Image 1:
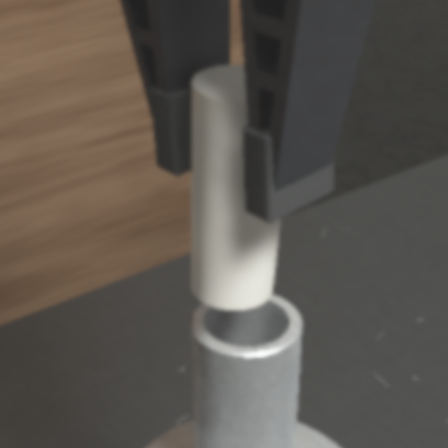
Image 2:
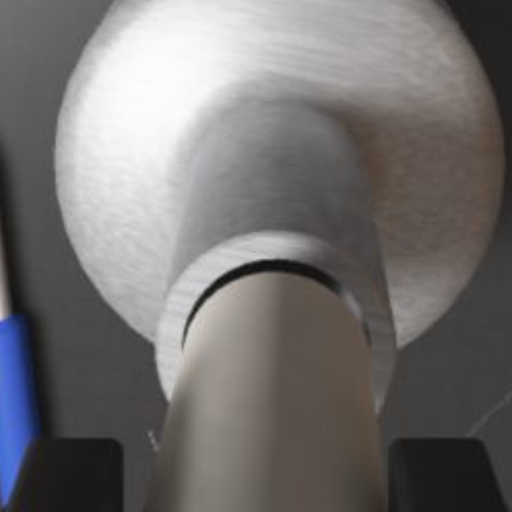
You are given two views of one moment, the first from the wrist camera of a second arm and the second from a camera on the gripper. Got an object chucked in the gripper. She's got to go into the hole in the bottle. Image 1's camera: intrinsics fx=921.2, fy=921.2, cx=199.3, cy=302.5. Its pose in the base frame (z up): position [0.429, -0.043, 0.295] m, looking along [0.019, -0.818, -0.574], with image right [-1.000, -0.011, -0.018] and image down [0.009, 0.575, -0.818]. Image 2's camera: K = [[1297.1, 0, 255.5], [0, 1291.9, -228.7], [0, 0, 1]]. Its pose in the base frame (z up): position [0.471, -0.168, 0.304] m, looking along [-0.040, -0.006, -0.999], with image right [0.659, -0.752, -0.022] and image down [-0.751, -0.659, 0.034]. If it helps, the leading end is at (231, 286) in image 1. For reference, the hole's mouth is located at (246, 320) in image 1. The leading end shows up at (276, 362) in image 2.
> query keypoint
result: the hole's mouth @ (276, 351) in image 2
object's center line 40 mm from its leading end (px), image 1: (242, 110)
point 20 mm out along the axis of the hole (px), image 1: (247, 243)
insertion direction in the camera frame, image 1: [0.02, 0.82, 0.57]
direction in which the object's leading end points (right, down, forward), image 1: [-0.03, 0.82, 0.57]
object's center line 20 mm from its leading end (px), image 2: (267, 499)
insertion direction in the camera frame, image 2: [0.02, -0.03, 1.00]
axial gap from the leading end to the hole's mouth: 11.2 mm
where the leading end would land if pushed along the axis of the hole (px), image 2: (277, 308)
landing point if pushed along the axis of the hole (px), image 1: (231, 328)
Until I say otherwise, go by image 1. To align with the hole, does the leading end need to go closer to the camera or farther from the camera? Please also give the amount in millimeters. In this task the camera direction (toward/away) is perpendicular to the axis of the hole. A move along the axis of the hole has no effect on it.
farther, 3.0 mm
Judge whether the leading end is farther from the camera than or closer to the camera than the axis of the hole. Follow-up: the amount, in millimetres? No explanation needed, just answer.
closer, 3.0 mm
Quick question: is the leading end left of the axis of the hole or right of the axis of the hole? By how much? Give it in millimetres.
left, 3.3 mm
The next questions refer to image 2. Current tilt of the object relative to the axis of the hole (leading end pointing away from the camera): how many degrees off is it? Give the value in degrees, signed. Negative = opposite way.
-3
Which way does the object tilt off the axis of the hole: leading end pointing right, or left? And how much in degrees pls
right, 2°
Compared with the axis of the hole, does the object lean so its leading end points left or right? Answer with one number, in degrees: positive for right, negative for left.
2
